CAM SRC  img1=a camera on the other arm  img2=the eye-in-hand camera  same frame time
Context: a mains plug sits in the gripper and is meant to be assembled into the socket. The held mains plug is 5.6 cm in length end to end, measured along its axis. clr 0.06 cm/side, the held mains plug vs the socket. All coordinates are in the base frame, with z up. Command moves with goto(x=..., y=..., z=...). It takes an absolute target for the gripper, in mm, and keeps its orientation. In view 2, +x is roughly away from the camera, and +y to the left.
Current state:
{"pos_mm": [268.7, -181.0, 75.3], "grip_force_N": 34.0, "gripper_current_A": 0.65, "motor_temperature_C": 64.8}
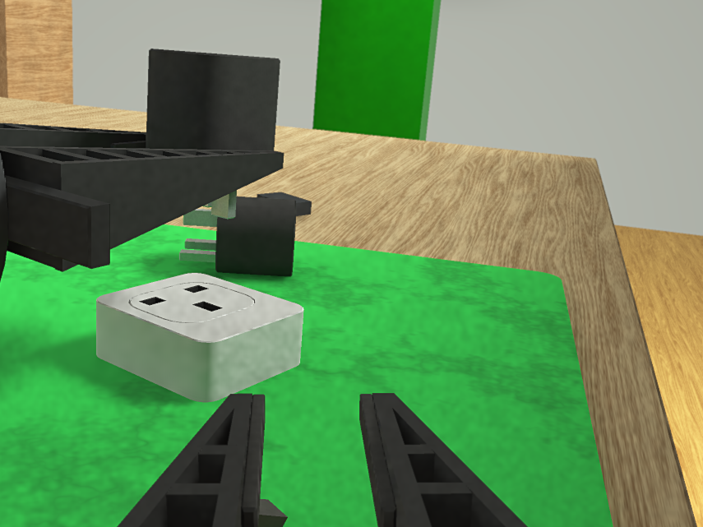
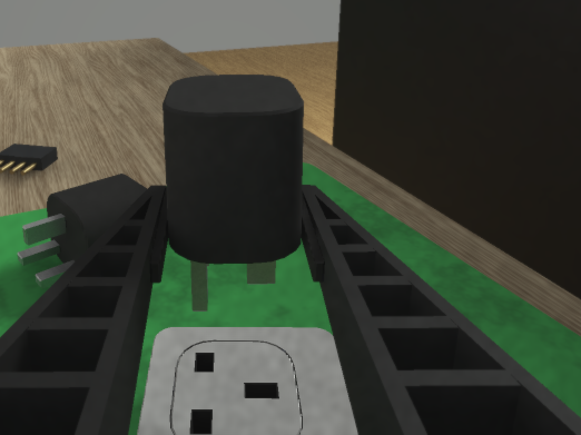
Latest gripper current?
0.65 A
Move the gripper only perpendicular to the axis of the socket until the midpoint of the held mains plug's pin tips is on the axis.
goto(x=262.2, y=-181.3, z=75.3)
